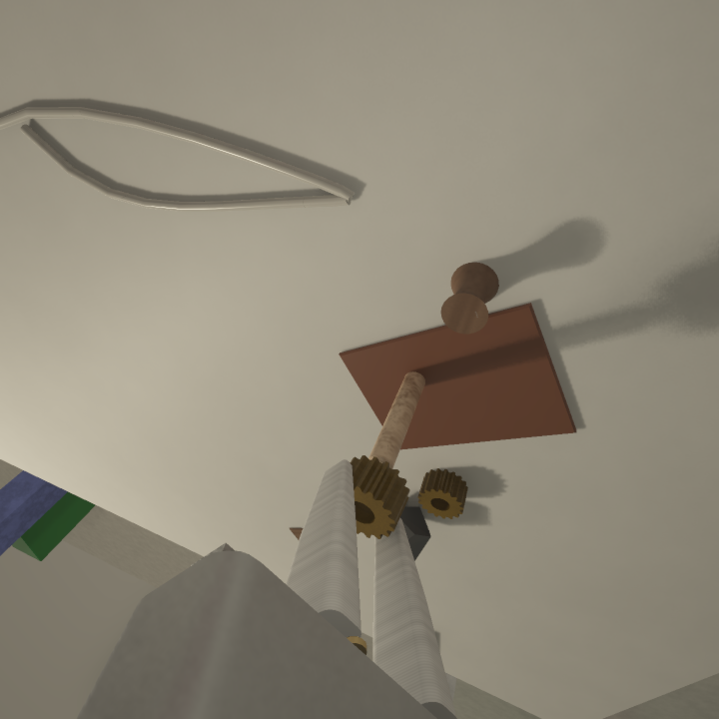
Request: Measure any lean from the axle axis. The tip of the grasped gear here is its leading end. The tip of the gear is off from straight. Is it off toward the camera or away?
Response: away
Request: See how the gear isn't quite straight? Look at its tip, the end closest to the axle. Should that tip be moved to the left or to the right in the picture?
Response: Left
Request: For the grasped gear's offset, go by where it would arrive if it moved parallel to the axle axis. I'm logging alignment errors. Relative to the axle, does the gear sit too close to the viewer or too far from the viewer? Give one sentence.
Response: It sits too close to the viewer.
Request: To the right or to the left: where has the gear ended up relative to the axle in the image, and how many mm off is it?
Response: To the right, 1.3 mm
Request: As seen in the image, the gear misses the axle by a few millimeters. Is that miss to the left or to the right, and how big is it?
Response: To the right, 1.3 mm
